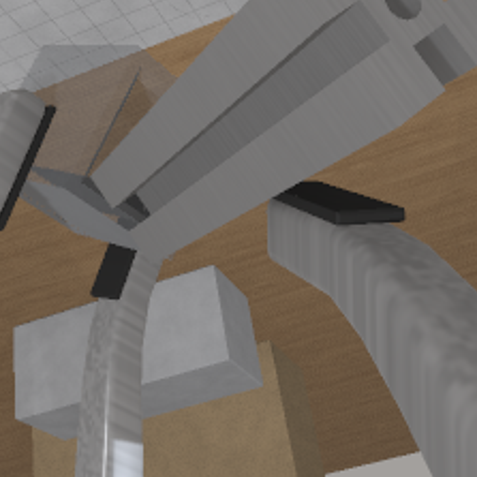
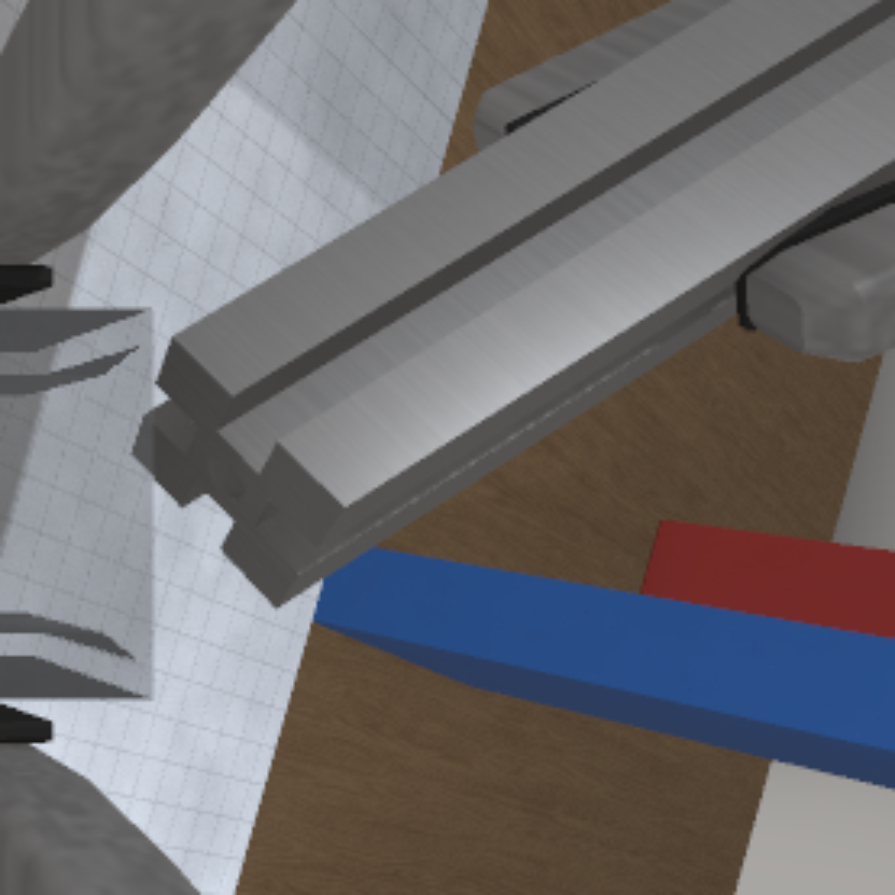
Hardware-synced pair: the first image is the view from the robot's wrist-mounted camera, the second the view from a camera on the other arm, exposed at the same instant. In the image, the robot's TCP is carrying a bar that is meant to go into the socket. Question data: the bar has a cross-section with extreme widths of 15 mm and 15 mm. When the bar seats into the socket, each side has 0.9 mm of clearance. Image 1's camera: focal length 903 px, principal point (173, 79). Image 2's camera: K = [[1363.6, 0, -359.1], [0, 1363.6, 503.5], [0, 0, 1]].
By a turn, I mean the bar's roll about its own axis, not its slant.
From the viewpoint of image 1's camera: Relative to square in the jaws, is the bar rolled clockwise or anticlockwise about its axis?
anticlockwise

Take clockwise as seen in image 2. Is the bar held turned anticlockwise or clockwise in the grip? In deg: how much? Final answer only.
29° clockwise
